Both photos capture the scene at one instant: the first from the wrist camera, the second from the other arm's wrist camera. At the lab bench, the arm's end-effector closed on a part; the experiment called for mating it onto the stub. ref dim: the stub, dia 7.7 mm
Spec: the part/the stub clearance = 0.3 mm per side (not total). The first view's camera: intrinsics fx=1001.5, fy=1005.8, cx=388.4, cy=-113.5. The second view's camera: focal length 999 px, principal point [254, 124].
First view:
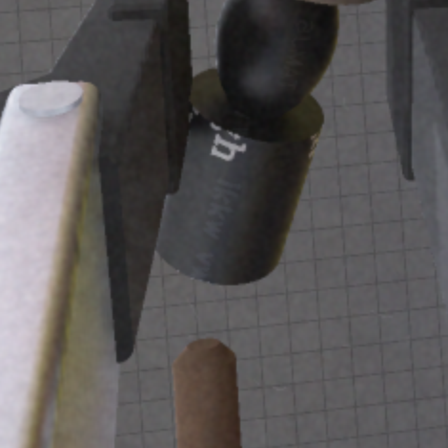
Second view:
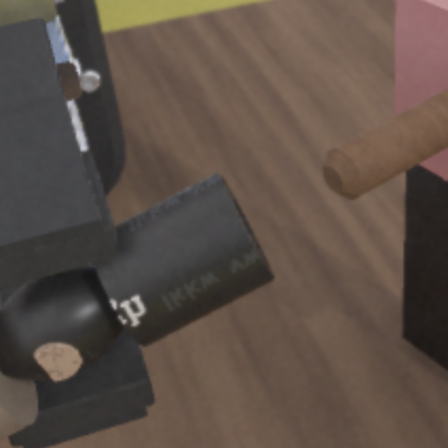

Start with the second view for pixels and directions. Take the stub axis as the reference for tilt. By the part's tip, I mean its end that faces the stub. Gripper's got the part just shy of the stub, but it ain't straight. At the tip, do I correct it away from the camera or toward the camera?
Away
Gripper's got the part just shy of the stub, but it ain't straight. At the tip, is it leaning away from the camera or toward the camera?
Toward
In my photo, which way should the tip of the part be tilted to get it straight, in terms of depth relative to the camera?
Away from the camera
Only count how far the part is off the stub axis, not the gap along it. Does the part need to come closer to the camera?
Yes.
